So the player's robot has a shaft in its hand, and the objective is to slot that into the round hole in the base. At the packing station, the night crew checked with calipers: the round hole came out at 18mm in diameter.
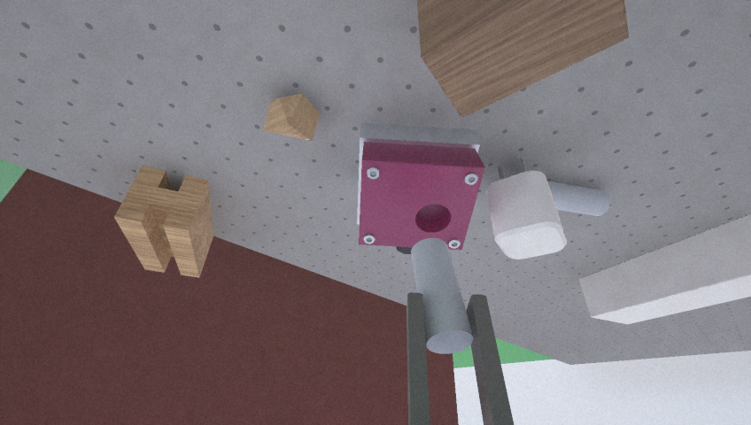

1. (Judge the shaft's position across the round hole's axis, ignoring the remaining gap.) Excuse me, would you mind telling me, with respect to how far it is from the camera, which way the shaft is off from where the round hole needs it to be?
Too near the camera
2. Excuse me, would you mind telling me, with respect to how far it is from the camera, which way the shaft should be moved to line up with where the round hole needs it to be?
Farther from the camera
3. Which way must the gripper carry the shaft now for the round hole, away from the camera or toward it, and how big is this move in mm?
Away from the camera, 3.6 mm.
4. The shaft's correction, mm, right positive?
4.5 mm
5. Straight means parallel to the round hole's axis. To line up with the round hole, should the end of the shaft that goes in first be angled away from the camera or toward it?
away
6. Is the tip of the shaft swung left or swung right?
It's swung left.
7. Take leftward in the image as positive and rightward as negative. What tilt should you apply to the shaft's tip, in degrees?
-1.8°
